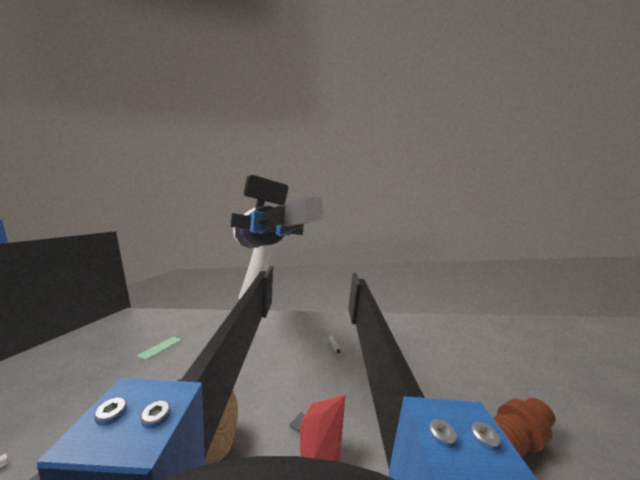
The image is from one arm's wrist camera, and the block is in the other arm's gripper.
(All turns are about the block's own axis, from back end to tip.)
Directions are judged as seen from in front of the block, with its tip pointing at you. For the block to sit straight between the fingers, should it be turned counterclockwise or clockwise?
clockwise
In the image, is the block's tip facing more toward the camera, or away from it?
toward
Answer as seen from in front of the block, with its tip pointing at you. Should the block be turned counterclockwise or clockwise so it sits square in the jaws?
clockwise
